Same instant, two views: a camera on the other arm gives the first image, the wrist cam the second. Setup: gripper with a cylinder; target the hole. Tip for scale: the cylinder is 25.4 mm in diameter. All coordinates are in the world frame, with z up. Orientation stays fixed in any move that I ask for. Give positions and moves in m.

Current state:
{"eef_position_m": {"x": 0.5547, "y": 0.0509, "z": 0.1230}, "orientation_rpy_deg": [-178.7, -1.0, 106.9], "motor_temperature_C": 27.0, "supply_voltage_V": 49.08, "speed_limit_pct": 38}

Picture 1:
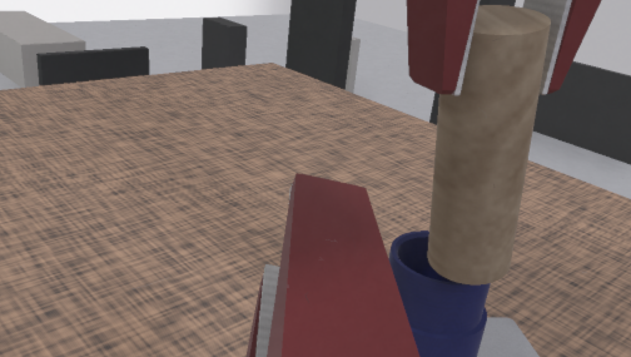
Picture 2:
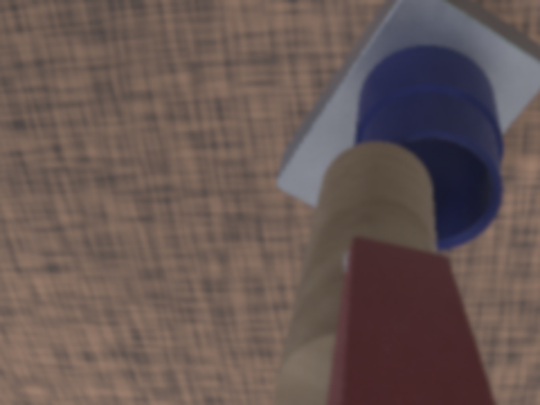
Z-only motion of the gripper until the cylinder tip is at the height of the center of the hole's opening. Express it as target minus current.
{"x": 0.0000, "y": 0.0000, "z": -0.0074}
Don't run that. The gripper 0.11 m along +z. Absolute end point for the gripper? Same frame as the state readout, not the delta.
{"x": 0.5547, "y": 0.0509, "z": 0.2330}
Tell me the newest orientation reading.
[-178.7, -1.0, 106.9]
